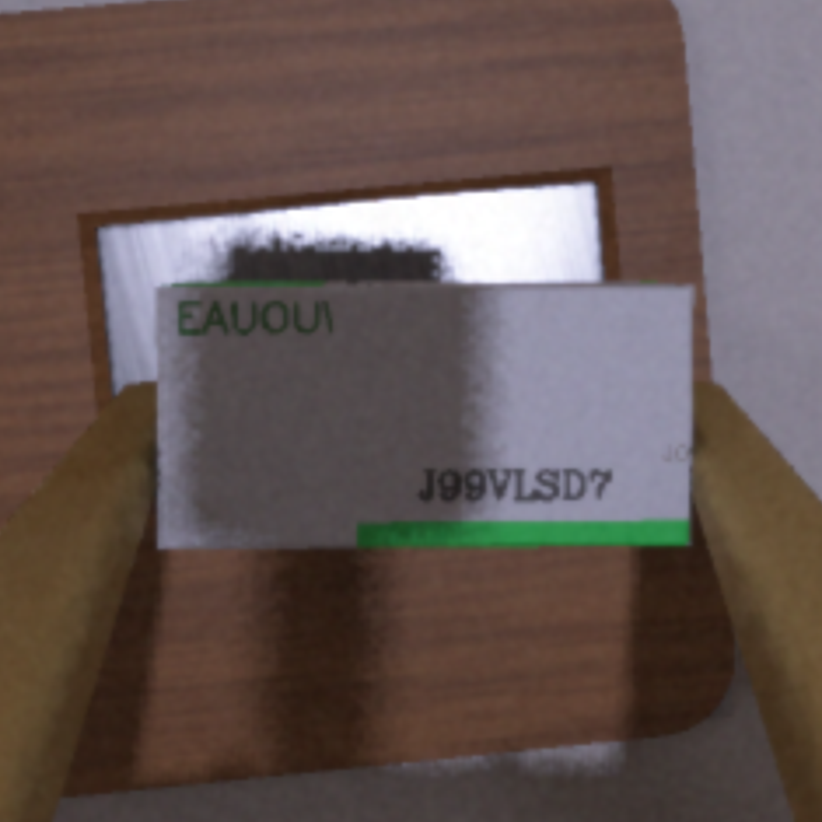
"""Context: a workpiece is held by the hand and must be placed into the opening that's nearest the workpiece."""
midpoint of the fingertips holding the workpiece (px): [423, 398]
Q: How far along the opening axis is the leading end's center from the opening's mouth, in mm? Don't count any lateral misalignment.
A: Unclear when looking along the axis: about 0 to 18 mm. A side view would settle it.
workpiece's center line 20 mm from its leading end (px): [423, 407]
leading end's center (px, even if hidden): [417, 391]
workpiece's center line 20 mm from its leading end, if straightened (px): [423, 407]
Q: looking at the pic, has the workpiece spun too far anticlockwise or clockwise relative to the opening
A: clockwise
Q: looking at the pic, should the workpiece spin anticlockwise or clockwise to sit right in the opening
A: anticlockwise
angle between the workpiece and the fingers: 21 deg
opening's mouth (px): [359, 341]
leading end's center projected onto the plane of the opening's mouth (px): [417, 390]
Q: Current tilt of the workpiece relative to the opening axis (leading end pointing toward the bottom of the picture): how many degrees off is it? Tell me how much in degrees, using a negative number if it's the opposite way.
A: 0
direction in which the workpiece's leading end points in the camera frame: [-0.04, -0.04, 1.00]
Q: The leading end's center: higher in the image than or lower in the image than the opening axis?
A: lower
